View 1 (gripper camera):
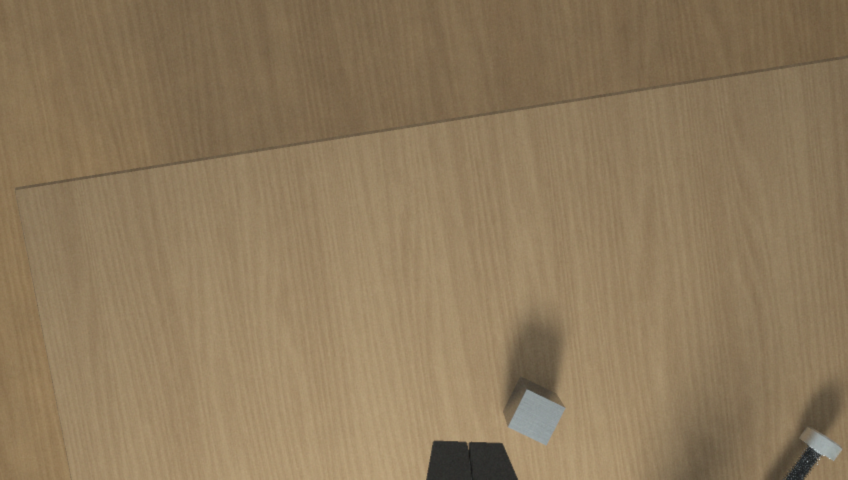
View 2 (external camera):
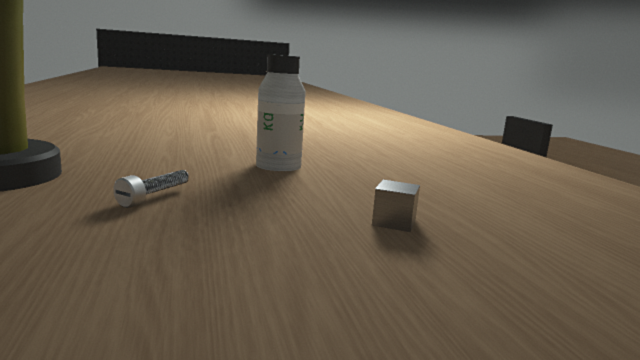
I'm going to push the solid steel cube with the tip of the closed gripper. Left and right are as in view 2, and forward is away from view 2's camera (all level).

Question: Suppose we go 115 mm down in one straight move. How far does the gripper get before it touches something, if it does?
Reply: All the way
